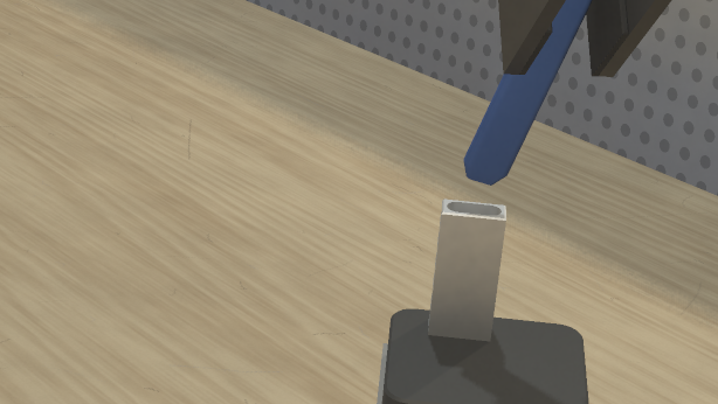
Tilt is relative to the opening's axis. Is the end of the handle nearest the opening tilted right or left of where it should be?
left
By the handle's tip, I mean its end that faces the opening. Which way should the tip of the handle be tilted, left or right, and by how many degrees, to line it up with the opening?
Right, 17 degrees
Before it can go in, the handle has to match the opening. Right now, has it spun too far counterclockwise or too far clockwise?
counterclockwise
